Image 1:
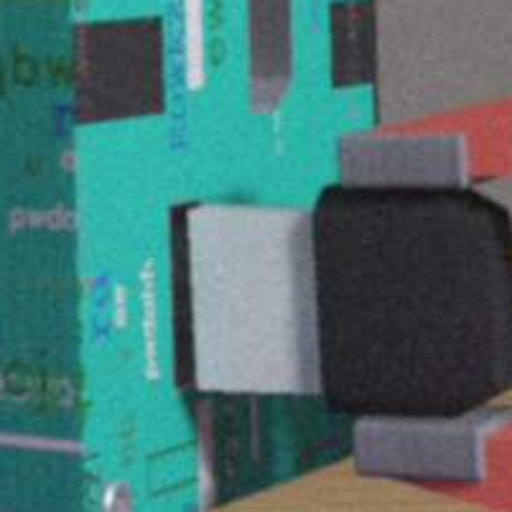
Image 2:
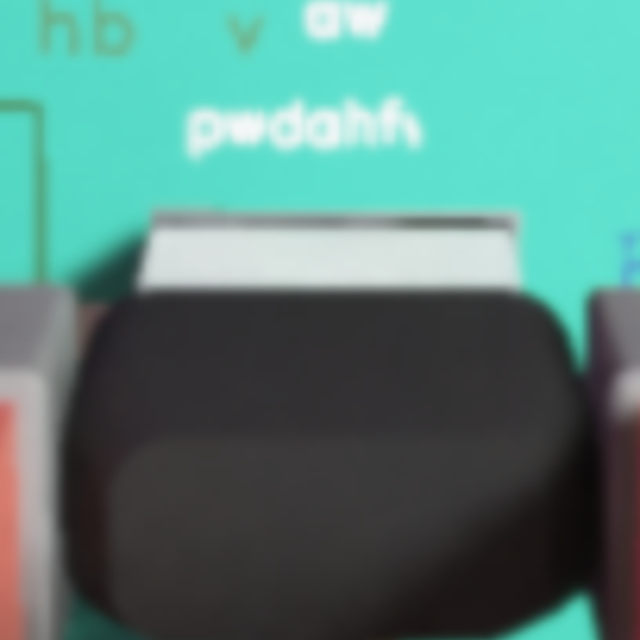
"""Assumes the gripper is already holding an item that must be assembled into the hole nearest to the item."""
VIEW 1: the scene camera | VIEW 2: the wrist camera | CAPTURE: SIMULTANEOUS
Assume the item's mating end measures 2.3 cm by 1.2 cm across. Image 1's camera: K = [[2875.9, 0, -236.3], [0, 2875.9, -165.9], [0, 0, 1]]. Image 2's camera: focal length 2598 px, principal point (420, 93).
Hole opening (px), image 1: (195, 291)
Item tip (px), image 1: (209, 293)
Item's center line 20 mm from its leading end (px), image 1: (356, 296)
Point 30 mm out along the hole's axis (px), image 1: (408, 305)
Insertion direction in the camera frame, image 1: [-0.80, 0.04, 0.60]
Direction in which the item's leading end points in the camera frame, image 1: [-0.86, 0.06, 0.51]
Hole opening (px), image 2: (334, 309)
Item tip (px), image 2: (330, 315)
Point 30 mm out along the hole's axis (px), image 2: (319, 414)
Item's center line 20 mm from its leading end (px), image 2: (330, 418)
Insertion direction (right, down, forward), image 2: [0.00, -0.11, 0.99]
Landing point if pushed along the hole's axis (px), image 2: (331, 309)
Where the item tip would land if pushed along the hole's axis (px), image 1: (195, 292)

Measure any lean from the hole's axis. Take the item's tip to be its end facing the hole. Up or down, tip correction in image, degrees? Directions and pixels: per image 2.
Down 6°

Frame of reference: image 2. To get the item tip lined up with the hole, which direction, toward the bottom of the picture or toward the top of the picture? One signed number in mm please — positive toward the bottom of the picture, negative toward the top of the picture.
0

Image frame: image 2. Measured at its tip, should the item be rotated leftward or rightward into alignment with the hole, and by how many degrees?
Rightward, 2°

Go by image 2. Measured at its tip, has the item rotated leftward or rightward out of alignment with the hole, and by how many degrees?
Leftward, 2°
